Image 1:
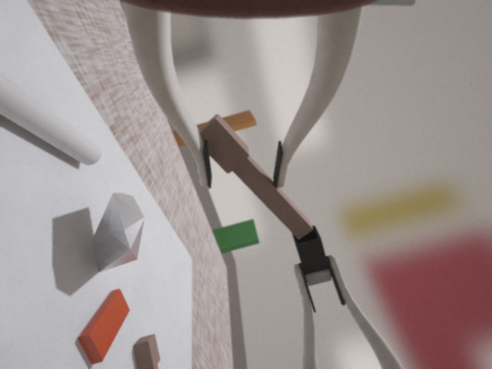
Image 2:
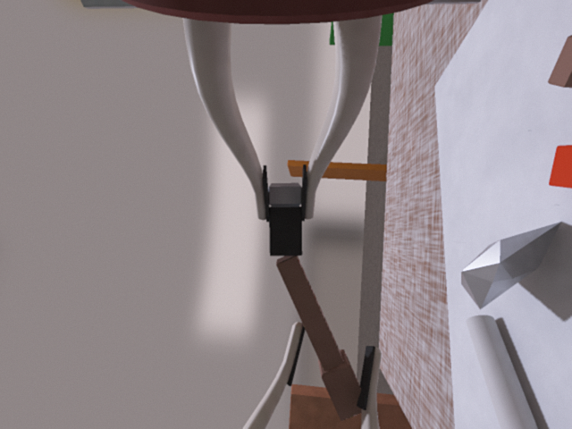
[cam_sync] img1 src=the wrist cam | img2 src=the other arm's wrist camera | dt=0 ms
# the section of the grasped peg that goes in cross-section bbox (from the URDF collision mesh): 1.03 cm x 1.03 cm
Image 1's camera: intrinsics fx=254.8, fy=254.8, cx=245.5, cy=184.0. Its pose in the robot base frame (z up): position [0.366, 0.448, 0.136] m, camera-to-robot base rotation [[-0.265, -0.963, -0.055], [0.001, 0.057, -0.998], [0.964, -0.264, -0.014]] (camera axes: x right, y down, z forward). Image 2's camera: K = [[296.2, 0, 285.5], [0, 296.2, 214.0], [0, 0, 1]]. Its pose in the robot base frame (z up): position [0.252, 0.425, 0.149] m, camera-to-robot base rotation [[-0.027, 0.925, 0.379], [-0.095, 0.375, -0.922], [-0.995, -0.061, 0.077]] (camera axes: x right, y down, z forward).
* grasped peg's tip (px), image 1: (304, 230)
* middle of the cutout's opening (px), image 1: (305, 234)
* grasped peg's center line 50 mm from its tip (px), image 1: (246, 168)
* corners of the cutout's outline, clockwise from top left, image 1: (294, 232), (312, 226), (318, 238), (297, 243)
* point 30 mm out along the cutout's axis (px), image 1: (292, 189)
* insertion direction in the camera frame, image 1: [0.32, 0.87, 0.37]
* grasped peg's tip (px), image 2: (285, 257)
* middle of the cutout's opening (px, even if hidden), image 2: (286, 253)
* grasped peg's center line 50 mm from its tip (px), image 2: (328, 351)
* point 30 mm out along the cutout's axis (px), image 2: (286, 316)
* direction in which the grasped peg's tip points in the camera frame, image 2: [-0.41, -0.91, -0.06]
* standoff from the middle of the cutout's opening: 2.4 mm
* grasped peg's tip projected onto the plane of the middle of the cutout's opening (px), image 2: (285, 252)
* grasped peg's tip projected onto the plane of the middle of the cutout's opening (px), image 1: (305, 233)

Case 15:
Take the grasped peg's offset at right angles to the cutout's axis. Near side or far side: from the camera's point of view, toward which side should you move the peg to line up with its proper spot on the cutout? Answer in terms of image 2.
Near side

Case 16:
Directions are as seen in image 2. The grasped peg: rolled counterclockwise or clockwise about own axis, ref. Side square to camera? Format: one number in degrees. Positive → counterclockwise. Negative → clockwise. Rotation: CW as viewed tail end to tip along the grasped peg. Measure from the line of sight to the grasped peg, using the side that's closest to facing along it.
5

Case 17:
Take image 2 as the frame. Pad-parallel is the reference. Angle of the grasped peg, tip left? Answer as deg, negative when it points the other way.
42

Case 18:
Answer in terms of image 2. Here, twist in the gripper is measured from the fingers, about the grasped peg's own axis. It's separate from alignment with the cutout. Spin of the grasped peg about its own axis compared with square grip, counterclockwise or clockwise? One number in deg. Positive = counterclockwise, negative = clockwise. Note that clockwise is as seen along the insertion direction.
0

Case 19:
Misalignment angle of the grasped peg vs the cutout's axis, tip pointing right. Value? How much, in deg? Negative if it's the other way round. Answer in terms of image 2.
-23
